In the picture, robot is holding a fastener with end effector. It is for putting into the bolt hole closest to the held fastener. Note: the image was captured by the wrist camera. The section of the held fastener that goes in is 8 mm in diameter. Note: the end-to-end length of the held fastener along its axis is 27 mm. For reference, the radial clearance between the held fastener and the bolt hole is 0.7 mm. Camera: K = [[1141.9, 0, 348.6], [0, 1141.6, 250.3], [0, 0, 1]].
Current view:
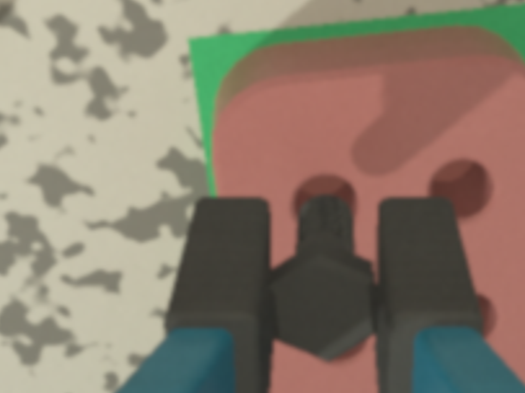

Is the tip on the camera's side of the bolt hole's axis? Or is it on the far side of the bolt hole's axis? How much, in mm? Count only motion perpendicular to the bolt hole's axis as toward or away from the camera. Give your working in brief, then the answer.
Tip at (325, 219), bolt hole at (326, 206)
Gap along the axis ≈ 8.5 mm
Pushed straight in, it lands at (321, 195)
Its miss has a component of 11.3 px towards the camera
Scale that way ≈ 6.33 px/mm
Offset = 11.3 / 6.33 = 1.8 mm
=> 1.8 mm to the camera's side

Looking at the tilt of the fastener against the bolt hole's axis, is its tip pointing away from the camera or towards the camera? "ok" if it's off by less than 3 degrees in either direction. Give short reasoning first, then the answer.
If it were straight, the fastener would be seen about 24° from end-on
It's seen about 24° from end-on
Its tail end leans 24 - 24 = 0°
=> ok

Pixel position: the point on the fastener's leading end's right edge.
(353, 215)

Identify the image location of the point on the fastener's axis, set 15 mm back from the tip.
(324, 266)

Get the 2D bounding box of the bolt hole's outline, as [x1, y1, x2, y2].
[294, 175, 359, 235]

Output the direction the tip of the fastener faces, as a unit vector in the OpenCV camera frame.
[-0.01, -0.43, 0.90]

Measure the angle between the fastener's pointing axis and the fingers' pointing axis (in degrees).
1

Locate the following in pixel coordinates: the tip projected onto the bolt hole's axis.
(330, 230)

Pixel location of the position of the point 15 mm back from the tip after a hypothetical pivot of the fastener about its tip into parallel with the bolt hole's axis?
(333, 266)
